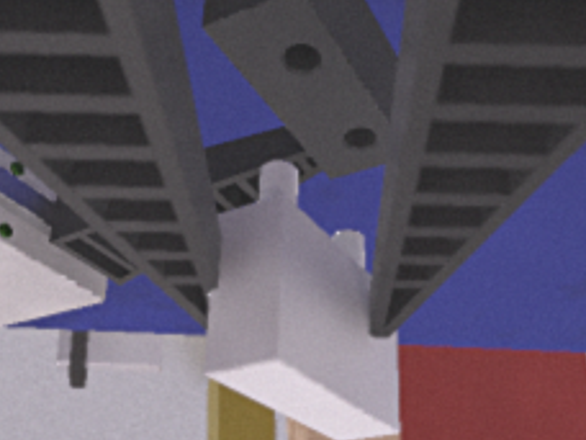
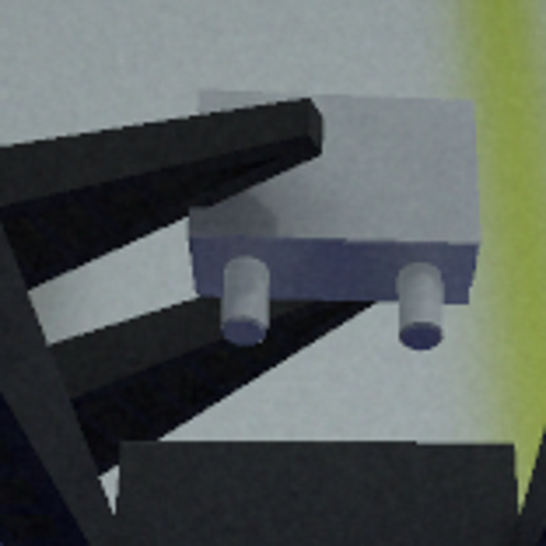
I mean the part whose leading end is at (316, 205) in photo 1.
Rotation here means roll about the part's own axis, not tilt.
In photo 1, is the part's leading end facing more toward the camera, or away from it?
away
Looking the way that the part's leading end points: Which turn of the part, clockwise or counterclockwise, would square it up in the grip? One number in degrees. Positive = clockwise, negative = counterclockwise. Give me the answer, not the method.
30
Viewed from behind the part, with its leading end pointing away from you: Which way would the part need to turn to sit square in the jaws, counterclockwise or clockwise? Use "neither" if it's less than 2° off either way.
clockwise
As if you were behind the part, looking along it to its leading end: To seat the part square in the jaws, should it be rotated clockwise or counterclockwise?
clockwise
